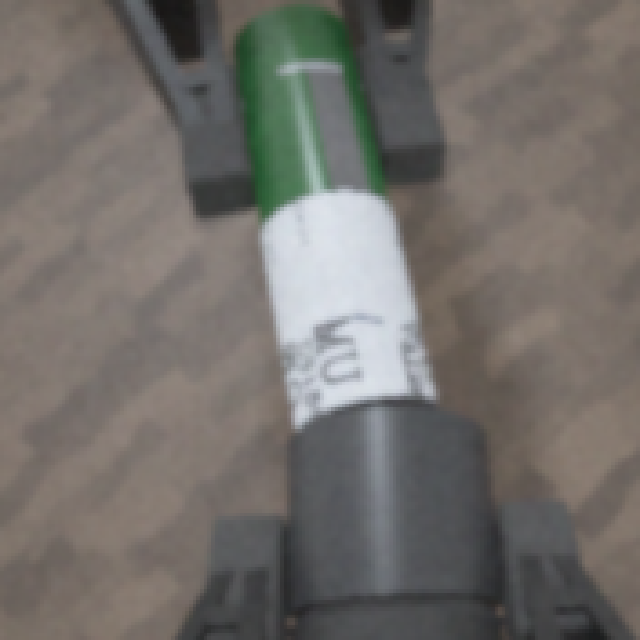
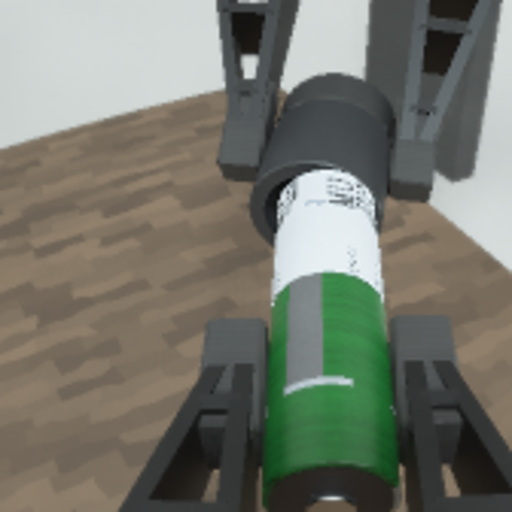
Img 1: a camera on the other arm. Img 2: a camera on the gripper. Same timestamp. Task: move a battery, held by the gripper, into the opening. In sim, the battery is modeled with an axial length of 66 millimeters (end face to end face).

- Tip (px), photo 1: [367, 423]
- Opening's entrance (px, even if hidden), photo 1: [387, 442]
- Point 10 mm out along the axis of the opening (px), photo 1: [383, 373]
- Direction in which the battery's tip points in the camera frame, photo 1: [0.21, 0.97, -0.16]
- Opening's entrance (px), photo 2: [314, 216]
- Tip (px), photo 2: [326, 208]
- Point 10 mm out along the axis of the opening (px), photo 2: [306, 250]
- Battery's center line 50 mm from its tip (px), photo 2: [329, 413]
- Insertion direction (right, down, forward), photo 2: [0.14, -0.76, 0.63]
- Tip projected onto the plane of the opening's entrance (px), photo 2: [327, 203]
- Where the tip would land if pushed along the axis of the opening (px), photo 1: [368, 434]
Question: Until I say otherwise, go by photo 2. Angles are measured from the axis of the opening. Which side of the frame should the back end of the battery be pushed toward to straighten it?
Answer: Left
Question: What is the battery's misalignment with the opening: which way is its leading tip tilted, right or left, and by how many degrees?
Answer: Left, 8 degrees
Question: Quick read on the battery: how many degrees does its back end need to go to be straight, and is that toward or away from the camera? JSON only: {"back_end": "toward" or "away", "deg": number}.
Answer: {"back_end": "away", "deg": 6}
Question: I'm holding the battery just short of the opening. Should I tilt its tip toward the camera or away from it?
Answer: Toward the camera.
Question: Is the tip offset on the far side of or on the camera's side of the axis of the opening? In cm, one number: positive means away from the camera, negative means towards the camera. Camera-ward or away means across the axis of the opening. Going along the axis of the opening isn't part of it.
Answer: -0.39
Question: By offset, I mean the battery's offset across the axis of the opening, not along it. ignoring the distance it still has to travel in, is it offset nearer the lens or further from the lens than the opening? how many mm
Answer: nearer the lens, 3.9 mm
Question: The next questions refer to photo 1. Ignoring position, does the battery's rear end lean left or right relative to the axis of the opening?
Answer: Left
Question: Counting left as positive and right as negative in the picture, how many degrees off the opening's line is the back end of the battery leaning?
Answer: 9°
